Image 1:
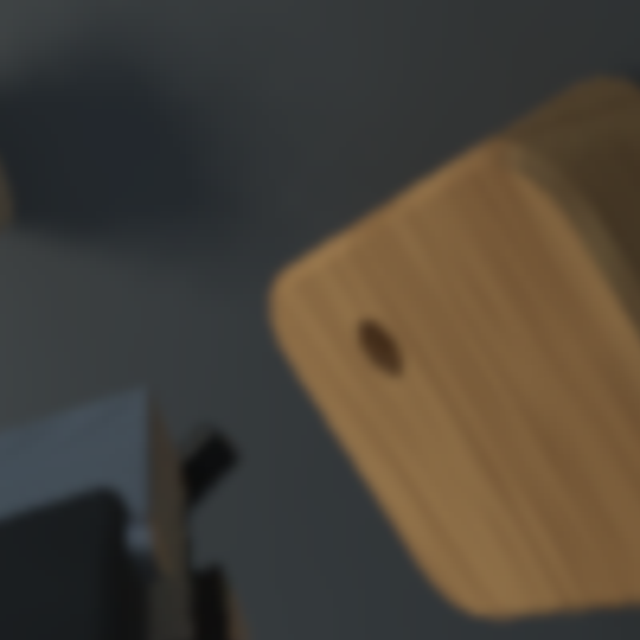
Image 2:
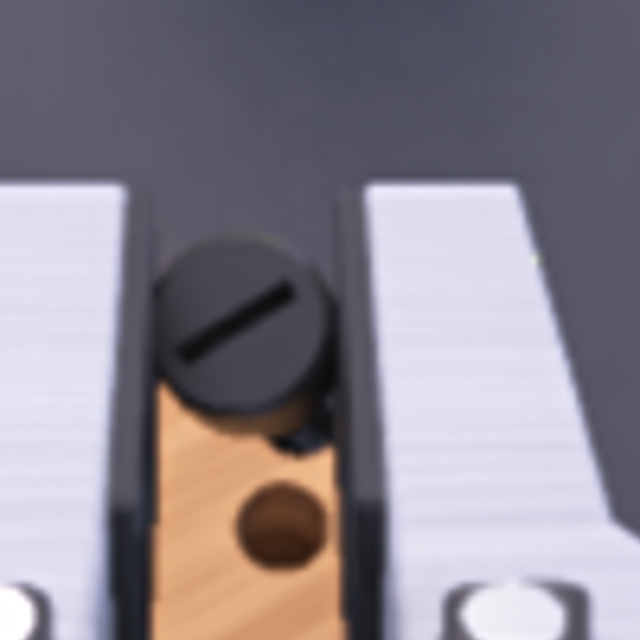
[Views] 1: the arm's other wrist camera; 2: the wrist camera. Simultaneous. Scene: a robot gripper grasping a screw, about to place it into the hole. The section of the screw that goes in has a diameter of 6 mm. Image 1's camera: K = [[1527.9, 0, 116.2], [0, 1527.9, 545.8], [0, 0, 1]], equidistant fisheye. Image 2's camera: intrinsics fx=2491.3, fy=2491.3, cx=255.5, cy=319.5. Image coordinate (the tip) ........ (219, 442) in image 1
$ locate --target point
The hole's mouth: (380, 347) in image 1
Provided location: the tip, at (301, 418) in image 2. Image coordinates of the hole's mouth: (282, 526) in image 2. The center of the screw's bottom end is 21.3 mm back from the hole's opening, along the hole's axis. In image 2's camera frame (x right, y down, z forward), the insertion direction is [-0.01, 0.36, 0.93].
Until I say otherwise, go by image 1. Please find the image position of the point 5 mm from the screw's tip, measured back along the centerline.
(187, 476)
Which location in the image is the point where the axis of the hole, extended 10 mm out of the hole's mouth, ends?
(311, 395)
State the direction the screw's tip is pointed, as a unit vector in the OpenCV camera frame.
[0.66, -0.71, 0.25]
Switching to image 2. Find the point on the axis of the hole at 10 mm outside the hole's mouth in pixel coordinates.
(285, 487)
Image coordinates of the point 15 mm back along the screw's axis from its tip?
(263, 362)
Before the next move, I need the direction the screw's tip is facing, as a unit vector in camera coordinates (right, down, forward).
[0.17, 0.27, 0.95]
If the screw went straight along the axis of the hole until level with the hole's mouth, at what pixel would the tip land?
(293, 509)
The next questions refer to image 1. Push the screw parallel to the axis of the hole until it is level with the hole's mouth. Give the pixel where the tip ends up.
(369, 338)
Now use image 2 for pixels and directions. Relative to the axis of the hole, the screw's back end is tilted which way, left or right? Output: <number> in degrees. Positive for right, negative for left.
-10
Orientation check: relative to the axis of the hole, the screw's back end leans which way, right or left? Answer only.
left
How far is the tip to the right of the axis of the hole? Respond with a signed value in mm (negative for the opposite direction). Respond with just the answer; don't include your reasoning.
1
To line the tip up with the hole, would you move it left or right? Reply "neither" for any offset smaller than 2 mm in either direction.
neither
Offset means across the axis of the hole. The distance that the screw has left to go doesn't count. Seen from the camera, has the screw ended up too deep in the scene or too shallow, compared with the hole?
Too deep
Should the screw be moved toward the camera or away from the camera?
toward the camera
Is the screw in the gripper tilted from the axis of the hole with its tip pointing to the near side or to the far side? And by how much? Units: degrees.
6° to the far side
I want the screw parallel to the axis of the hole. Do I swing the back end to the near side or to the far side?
far side
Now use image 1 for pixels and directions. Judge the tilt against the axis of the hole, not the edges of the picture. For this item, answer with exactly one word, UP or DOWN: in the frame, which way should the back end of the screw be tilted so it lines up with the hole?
UP
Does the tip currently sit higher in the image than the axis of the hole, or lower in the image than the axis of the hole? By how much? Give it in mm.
1 mm higher
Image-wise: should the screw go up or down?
Down
